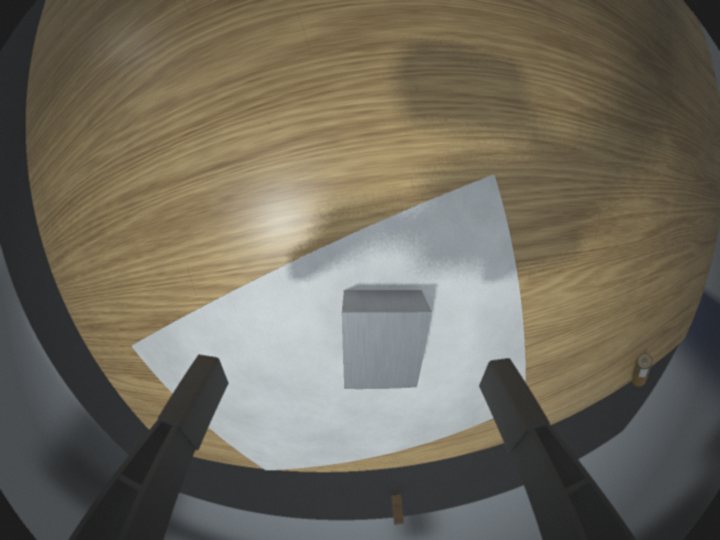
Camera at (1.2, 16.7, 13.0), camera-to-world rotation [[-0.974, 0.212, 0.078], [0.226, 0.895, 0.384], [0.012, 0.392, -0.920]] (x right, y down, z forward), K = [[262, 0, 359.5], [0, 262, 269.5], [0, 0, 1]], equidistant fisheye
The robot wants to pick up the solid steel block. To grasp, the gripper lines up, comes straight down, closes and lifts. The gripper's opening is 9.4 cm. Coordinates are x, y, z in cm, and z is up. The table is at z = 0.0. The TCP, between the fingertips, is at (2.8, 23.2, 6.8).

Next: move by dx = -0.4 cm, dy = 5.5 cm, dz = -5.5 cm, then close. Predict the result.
It's held firmly, and lifts cleanly.

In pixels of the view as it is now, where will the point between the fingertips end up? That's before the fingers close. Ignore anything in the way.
(381, 373)

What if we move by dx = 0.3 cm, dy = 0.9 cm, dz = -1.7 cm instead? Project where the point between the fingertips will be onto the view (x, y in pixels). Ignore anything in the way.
(352, 367)

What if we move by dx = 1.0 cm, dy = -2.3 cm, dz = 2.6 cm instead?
(284, 401)

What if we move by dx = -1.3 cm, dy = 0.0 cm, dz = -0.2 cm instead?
(390, 371)

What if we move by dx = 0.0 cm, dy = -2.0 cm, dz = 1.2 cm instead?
(334, 365)

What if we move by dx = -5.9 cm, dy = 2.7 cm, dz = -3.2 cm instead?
(482, 342)

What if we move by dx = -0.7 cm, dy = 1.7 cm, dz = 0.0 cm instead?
(382, 406)

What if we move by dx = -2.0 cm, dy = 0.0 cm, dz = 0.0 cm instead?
(412, 370)

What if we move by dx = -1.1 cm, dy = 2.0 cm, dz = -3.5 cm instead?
(386, 351)
